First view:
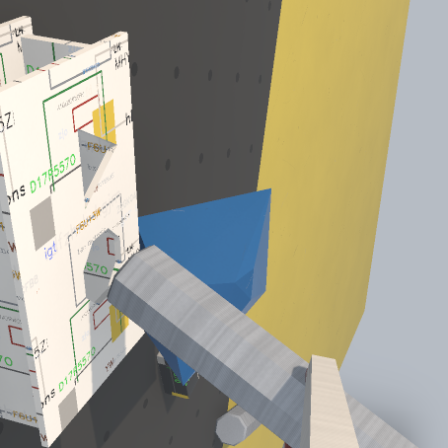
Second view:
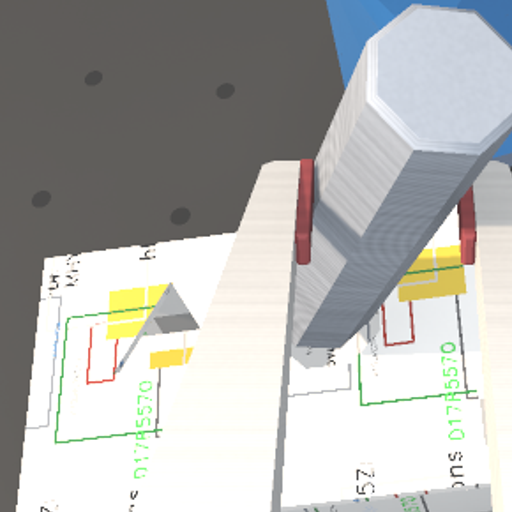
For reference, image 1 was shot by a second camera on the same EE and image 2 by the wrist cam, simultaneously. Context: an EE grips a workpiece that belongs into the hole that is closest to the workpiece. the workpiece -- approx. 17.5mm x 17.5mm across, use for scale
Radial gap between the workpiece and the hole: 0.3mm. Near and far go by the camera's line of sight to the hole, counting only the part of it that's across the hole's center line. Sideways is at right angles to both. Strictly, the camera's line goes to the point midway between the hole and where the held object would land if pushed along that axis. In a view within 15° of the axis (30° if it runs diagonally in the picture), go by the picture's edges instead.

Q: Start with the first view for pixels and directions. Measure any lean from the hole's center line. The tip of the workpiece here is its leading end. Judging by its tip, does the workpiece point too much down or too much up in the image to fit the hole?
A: up
